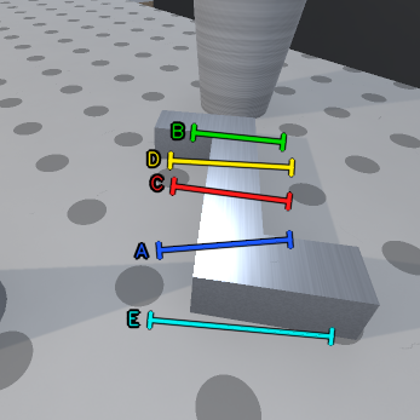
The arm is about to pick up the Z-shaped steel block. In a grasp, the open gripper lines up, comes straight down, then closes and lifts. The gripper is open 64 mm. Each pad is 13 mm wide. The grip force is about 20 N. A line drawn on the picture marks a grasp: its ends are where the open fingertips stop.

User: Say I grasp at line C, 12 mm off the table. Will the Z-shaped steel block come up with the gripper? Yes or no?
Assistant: Yes
